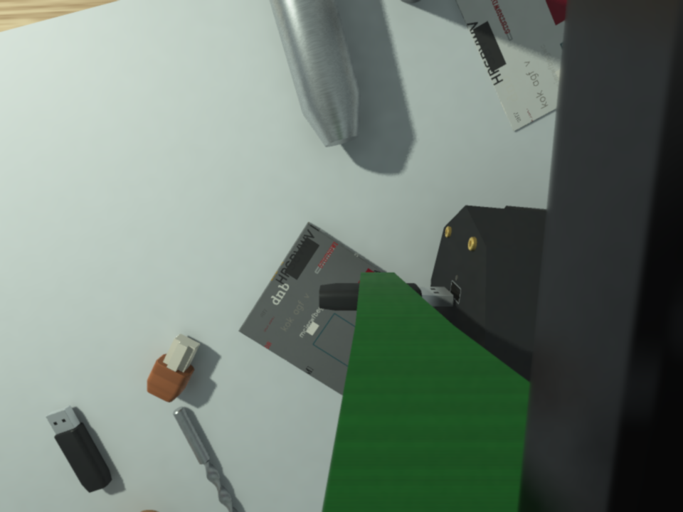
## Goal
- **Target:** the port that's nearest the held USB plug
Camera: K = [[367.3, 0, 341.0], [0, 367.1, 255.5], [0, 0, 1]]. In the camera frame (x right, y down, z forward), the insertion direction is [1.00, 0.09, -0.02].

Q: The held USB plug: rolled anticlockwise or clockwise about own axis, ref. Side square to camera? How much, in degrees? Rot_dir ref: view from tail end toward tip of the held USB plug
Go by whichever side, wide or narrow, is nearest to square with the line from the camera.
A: Clockwise, 16.3°

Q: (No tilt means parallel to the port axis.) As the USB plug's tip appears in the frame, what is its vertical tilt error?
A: Tip tilted up

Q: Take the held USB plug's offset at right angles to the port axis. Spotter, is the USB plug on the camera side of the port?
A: No

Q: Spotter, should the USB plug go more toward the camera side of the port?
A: Yes

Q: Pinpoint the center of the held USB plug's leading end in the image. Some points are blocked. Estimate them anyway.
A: (449, 296)

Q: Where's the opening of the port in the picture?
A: (455, 291)

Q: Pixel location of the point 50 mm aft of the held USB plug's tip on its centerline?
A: (320, 296)

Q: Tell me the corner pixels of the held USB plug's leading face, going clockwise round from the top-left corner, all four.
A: (445, 286), (454, 295), (453, 306), (444, 297)

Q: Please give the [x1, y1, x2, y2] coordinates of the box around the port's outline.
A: [450, 280, 460, 303]

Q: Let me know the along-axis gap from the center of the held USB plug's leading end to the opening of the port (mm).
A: 1.4 mm

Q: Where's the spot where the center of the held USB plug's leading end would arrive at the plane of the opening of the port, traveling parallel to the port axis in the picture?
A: (452, 296)

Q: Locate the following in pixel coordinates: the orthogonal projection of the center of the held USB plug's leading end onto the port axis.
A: (451, 291)

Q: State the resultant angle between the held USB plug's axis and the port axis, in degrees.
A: 5.4°
